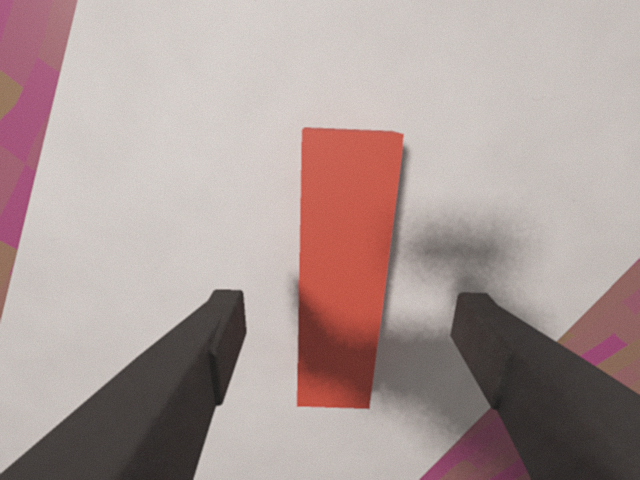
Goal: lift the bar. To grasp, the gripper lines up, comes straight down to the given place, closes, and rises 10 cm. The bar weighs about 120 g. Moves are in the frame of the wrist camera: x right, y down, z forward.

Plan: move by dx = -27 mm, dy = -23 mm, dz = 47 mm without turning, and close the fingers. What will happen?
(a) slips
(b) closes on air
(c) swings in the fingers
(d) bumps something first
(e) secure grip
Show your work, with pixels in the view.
Open fingertips: [211, 243] and [357, 245]
Their height above the table: 9 mm
Way in: a finger hits the bar at [364, 237].
Answer: d
